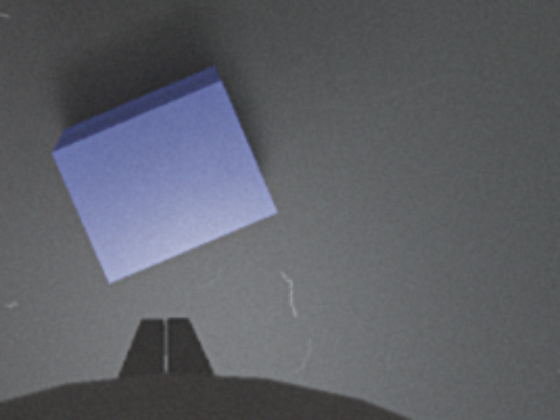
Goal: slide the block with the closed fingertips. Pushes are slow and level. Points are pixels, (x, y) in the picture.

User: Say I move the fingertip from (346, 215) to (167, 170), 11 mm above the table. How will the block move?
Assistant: It slides along with almost no turn.
